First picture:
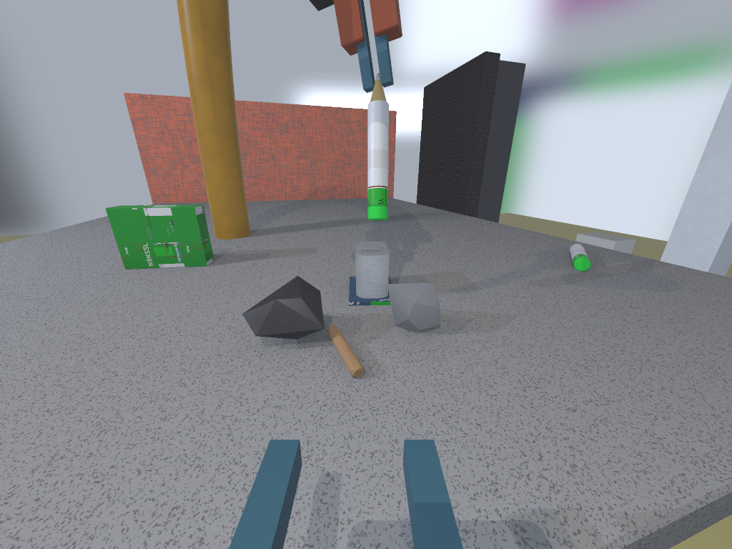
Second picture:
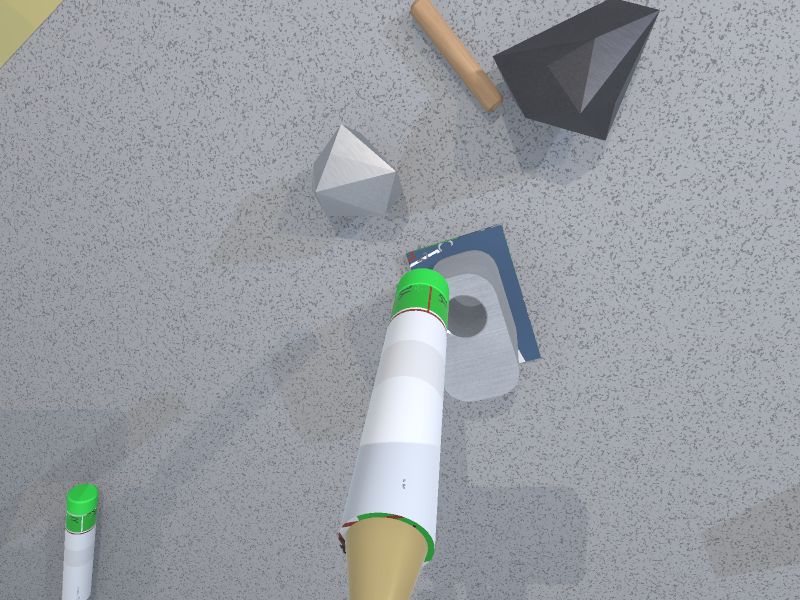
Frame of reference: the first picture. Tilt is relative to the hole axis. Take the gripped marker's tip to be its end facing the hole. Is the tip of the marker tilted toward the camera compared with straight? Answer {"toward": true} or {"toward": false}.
{"toward": true}
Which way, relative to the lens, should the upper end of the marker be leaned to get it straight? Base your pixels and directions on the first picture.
Toward the lens
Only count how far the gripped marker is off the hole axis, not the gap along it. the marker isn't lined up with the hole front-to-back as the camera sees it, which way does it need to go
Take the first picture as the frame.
back, away from the camera
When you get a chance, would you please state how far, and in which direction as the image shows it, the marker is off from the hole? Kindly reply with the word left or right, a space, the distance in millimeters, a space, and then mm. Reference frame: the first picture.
right 6 mm
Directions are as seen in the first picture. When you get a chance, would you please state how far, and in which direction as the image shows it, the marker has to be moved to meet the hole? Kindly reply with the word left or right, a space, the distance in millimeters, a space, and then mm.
left 6 mm
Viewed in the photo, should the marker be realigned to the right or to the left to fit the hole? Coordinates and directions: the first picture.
Left
